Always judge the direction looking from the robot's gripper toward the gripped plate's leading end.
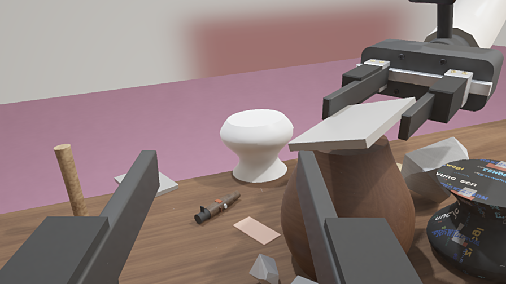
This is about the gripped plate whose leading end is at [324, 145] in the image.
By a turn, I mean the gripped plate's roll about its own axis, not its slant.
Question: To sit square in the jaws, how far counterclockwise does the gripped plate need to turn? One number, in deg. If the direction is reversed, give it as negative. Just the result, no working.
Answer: +19
